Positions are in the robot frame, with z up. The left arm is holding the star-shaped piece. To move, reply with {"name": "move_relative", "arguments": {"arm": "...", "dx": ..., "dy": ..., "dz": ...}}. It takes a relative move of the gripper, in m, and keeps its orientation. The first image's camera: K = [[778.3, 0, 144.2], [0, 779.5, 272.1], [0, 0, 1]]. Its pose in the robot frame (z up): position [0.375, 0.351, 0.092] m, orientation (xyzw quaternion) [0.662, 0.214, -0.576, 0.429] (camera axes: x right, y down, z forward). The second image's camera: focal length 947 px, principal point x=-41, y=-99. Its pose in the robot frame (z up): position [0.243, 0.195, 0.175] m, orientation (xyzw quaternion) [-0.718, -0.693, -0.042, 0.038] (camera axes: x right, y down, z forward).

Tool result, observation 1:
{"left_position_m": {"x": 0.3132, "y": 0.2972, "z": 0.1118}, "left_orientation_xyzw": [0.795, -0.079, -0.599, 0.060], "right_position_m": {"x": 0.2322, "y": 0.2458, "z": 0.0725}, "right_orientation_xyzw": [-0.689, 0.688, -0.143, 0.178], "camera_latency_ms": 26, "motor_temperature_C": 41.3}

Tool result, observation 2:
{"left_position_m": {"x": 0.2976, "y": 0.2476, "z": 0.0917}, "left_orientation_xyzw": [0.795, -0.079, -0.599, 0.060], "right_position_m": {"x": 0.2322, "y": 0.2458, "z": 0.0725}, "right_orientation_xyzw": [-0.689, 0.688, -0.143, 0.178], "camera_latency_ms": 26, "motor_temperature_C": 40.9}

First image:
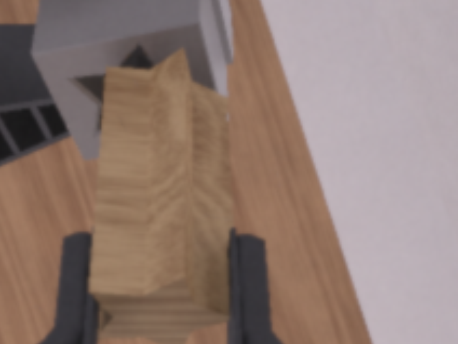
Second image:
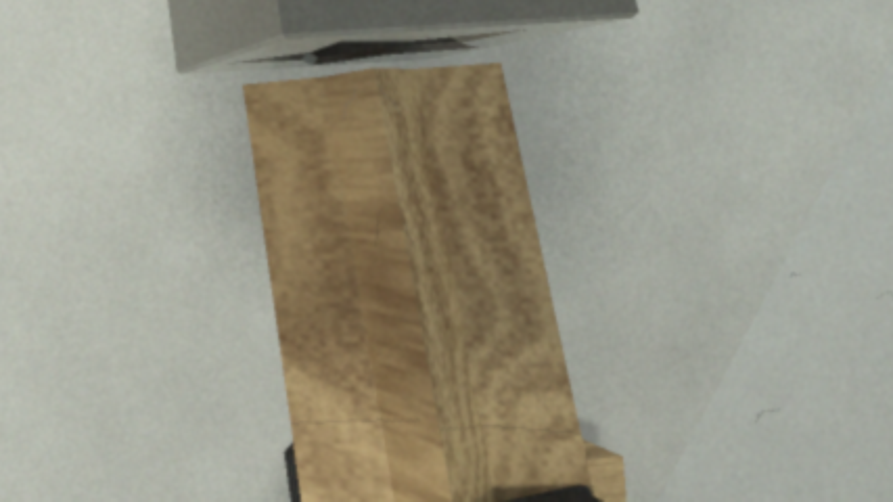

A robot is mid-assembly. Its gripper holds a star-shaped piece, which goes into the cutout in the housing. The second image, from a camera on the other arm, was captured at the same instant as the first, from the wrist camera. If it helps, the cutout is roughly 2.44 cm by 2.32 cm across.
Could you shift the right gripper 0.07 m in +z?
{"name": "move_relative", "arguments": {"arm": "right", "dx": 0.0000, "dy": 0.0000, "dz": 0.0700}}
